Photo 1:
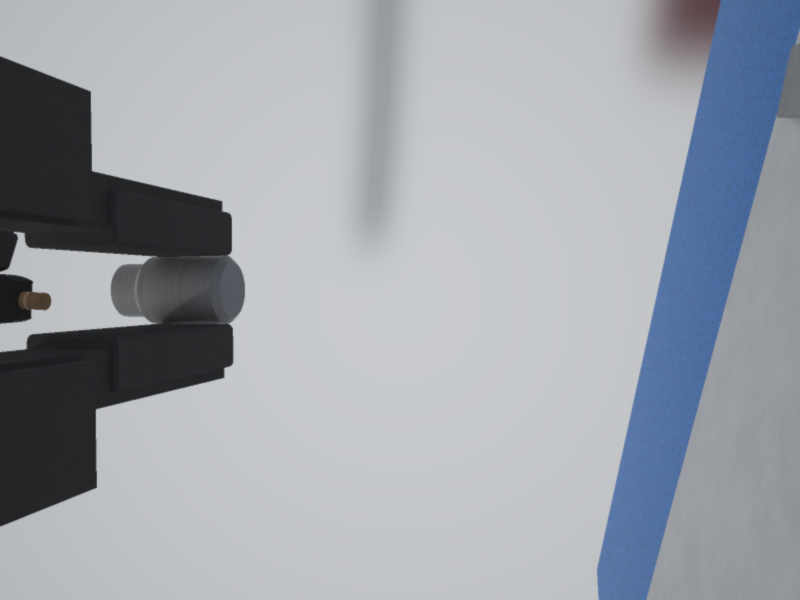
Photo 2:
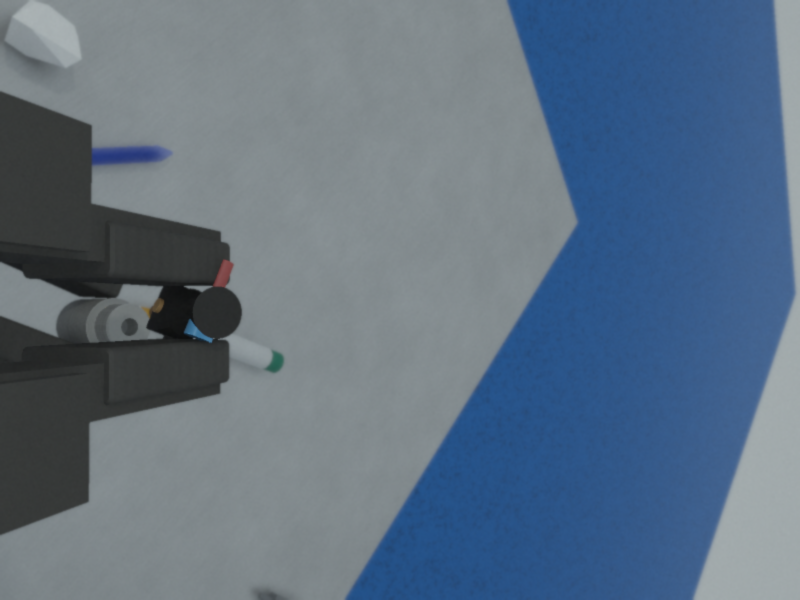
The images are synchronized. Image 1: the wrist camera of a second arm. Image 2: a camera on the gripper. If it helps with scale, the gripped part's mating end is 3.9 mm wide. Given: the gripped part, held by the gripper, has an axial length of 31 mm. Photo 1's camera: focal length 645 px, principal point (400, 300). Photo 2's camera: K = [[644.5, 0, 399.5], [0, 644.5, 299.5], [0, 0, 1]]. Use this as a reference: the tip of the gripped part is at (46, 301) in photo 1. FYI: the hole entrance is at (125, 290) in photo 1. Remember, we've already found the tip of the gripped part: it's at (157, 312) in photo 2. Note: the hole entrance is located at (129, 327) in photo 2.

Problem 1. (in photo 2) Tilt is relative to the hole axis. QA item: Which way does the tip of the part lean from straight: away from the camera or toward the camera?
The tip leans 10° away from the camera.
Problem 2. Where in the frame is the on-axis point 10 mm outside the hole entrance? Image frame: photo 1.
(85, 290)
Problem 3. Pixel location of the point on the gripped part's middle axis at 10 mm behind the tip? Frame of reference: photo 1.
(2, 299)
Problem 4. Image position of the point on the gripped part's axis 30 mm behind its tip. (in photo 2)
(216, 312)
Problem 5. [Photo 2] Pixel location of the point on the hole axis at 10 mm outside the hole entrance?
(151, 327)
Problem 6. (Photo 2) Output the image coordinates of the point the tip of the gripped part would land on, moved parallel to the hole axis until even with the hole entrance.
(119, 312)
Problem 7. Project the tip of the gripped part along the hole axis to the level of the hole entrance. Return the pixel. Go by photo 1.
(115, 301)
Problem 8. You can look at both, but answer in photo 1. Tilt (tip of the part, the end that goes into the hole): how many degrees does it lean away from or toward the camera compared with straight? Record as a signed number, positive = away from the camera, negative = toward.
9°
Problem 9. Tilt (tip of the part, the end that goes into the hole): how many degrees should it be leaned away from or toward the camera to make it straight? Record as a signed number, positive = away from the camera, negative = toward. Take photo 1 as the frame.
-9°
